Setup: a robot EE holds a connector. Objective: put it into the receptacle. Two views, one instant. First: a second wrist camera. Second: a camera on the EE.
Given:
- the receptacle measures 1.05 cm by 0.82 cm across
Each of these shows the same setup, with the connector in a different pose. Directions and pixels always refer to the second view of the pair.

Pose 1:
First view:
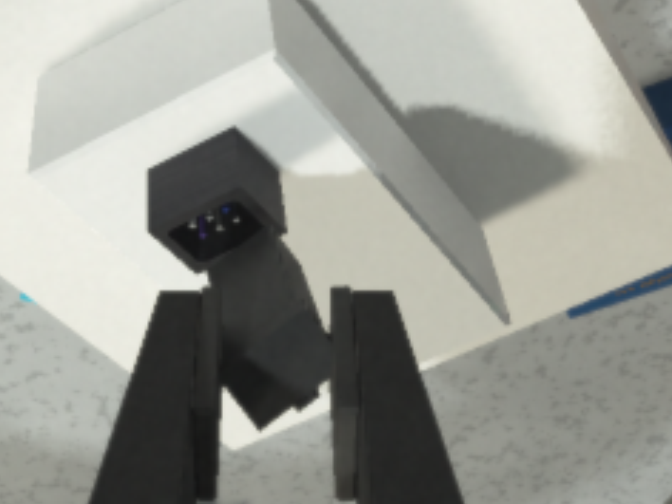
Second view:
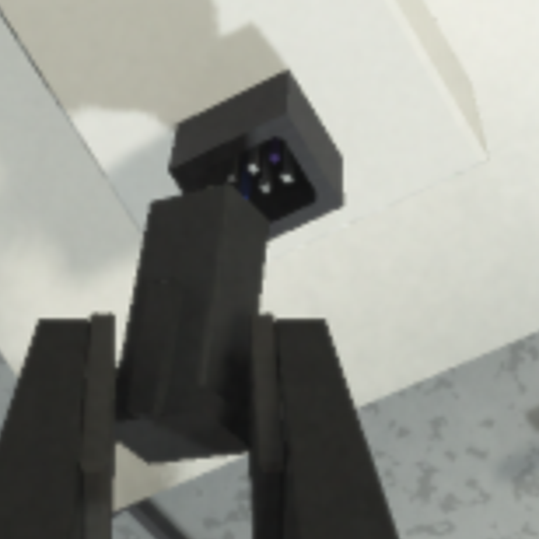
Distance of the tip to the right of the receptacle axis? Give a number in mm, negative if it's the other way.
-4.2

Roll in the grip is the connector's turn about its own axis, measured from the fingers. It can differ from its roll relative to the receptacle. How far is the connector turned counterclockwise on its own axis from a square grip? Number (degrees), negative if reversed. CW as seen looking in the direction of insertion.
34.6

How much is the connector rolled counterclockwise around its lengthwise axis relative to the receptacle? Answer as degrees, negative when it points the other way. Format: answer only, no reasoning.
0.3

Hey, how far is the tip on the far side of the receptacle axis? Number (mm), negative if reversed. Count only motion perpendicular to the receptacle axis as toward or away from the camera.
-0.2

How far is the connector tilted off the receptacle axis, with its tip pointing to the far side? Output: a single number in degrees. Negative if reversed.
-27.9
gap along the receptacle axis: 5.3 mm

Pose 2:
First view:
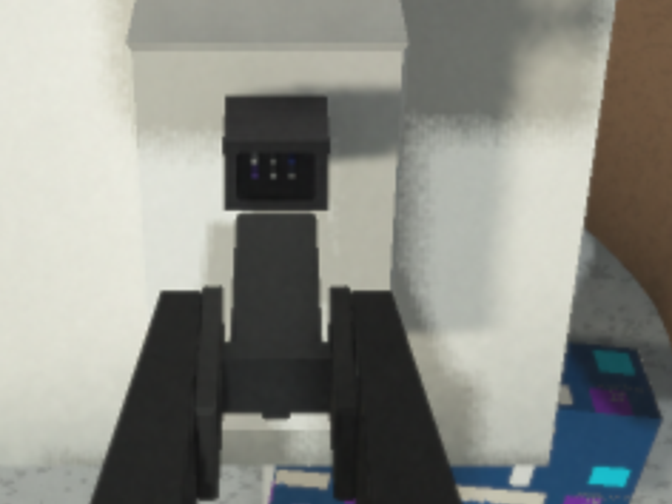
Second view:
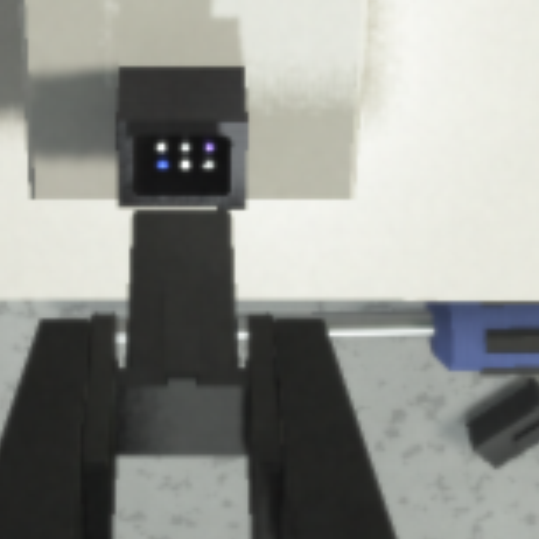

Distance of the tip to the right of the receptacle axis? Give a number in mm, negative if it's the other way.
0.0

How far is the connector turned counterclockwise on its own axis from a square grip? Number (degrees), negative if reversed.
0.0

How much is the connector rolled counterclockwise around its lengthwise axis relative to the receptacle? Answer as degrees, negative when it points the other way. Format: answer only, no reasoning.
0.0

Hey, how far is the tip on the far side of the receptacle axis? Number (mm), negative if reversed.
0.1

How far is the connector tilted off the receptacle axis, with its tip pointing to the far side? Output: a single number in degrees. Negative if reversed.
-0.3
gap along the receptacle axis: 10.2 mm

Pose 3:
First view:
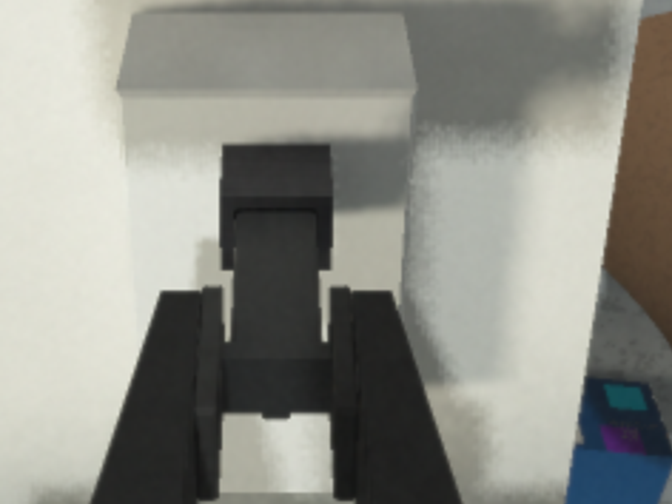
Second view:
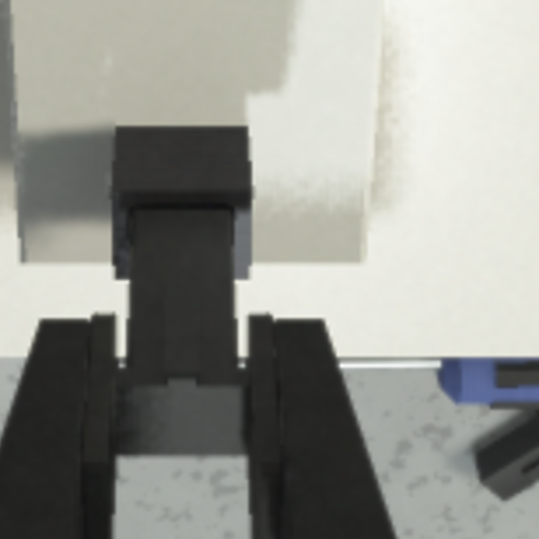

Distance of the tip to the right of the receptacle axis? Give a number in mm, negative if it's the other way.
0.0

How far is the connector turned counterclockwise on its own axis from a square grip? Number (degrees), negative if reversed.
0.0

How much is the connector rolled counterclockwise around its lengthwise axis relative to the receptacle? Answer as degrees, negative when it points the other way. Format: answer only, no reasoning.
0.0

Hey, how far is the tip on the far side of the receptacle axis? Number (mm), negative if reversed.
0.0

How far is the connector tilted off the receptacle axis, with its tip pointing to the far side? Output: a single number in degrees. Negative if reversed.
0.0
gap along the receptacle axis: 0.2 mm
